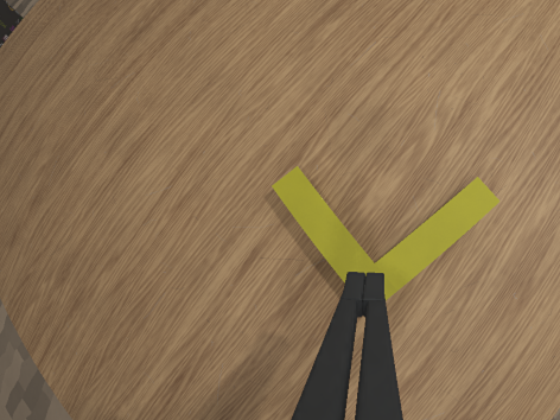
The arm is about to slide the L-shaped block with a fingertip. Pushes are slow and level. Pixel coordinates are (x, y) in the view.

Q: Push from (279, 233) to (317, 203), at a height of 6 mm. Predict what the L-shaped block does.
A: It slides, and turns clockwise by about 15° (seen from above).
